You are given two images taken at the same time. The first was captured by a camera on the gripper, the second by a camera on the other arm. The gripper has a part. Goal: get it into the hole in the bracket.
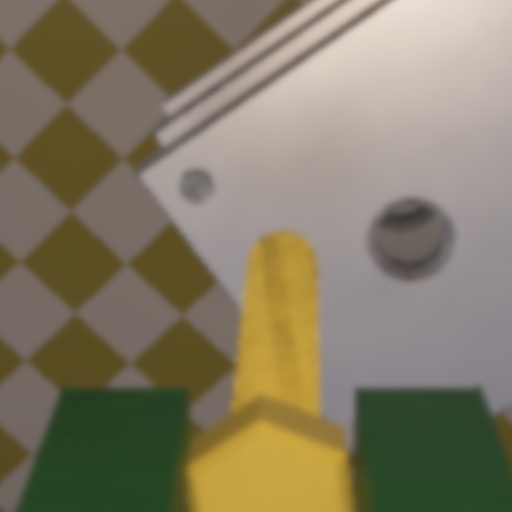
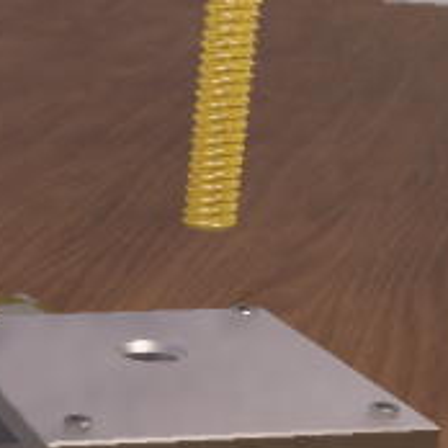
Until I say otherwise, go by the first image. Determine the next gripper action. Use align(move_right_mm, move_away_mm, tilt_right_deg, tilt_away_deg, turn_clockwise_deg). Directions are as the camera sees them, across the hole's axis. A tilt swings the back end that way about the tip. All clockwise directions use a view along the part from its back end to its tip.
align(15.2, 4.2, 0, 0, 0)
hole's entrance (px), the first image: (411, 239)
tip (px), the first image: (282, 262)
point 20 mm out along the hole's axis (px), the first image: (423, 299)
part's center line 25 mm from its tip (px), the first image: (278, 351)
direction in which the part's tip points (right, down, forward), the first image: [0.02, -0.21, 0.98]
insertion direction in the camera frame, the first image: [0.02, -0.21, 0.98]
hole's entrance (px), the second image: (150, 351)
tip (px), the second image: (208, 224)
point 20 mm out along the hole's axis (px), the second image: (164, 211)
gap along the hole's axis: 15.6 mm
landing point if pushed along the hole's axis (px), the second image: (197, 329)
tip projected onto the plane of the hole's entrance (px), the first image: (285, 218)
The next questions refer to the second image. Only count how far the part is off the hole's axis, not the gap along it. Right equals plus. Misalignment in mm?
6.5 mm
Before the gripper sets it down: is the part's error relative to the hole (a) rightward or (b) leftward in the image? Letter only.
a
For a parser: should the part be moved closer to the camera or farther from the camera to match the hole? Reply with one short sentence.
It should be moved closer to the camera.
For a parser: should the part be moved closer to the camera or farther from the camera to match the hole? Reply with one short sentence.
It should be moved closer to the camera.
